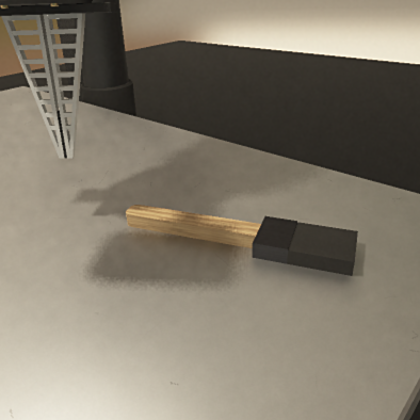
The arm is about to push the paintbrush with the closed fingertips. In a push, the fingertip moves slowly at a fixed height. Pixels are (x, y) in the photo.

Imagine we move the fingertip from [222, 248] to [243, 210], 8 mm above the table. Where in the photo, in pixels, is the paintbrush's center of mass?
[252, 235]

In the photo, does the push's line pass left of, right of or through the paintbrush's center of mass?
Left of it

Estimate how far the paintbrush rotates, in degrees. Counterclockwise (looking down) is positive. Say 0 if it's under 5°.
-30
